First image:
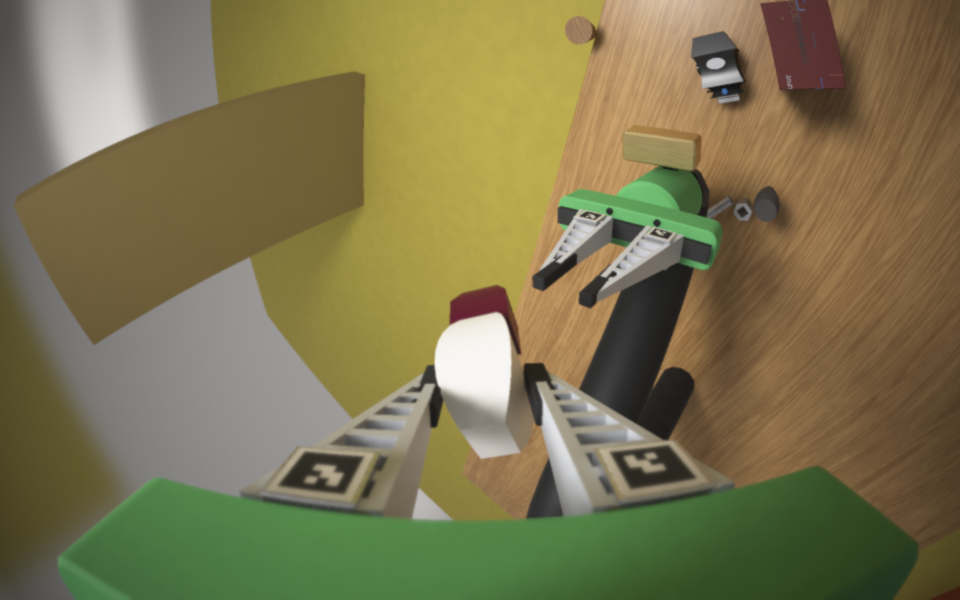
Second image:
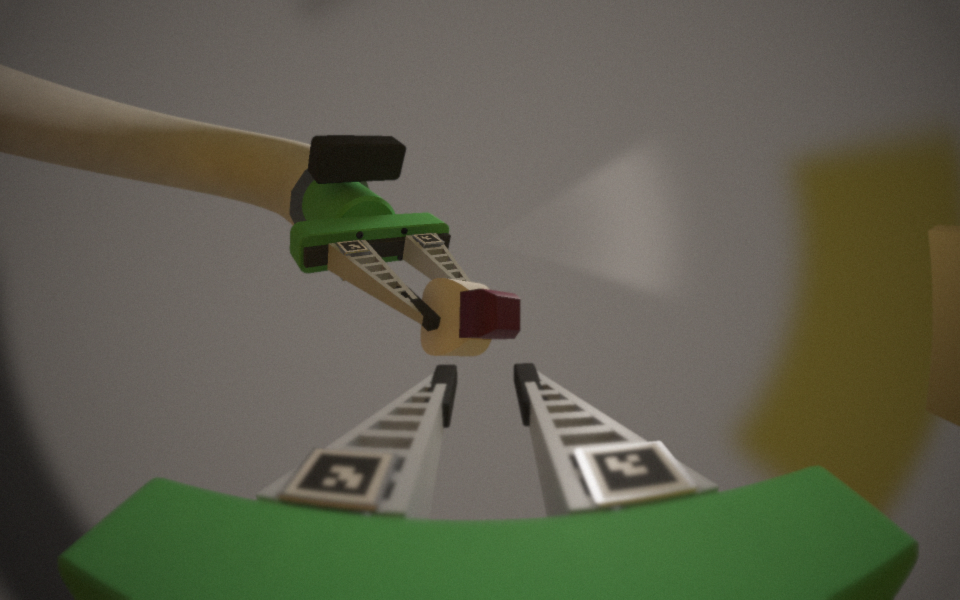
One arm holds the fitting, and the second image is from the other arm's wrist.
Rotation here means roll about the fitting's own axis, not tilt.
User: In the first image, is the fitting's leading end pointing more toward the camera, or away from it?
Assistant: away

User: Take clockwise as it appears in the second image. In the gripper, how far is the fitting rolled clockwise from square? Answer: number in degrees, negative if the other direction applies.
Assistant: 15

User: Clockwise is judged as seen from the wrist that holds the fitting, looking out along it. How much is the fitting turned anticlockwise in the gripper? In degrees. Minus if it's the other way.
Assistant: 15
